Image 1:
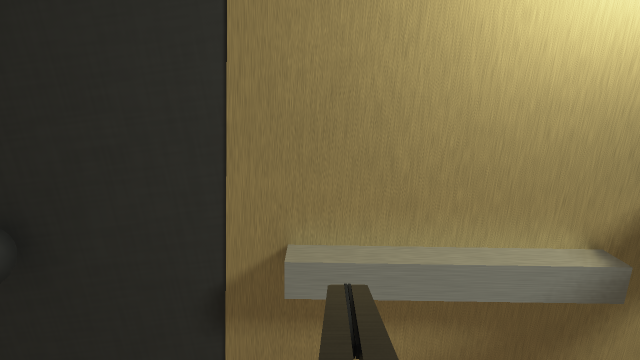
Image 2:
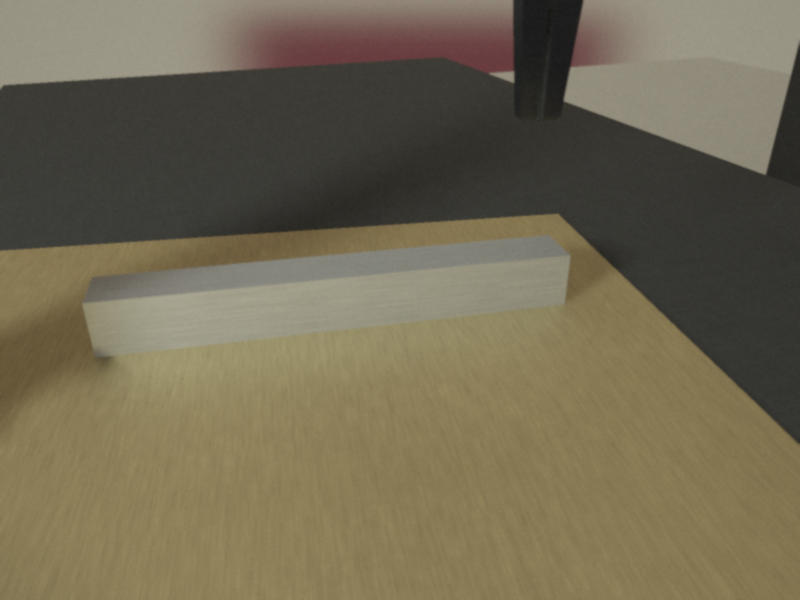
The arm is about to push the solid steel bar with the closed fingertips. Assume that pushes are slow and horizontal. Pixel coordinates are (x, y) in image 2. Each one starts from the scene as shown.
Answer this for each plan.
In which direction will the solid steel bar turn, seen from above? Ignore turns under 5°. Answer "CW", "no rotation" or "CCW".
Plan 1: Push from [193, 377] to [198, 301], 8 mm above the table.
CW
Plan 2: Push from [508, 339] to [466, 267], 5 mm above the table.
CCW
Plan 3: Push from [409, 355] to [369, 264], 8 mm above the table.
CCW
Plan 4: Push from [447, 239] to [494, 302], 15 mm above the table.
CW
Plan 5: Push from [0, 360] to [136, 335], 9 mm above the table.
no rotation
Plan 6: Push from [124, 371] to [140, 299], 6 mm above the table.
CW
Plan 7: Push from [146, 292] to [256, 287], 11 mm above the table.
no rotation
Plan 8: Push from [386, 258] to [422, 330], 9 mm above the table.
CW
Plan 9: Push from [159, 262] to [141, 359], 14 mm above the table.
CCW
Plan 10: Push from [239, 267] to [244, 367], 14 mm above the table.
CCW
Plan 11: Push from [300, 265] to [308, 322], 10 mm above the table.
CCW
